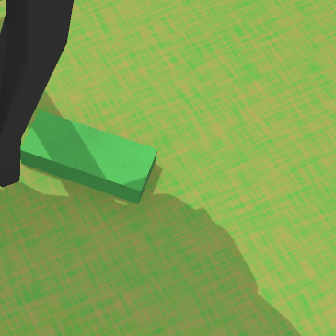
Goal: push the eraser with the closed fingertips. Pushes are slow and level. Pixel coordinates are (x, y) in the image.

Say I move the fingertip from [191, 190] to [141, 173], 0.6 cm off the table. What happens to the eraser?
It slides along with almost no turn.

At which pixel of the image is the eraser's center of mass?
[88, 156]

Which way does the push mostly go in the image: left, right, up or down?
left
